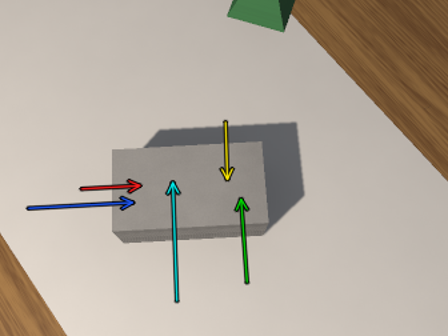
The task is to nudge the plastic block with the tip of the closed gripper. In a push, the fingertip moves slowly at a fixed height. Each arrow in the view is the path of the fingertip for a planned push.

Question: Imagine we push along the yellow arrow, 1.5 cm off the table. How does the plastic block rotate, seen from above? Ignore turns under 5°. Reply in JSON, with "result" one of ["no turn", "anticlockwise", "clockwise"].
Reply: {"result": "clockwise"}
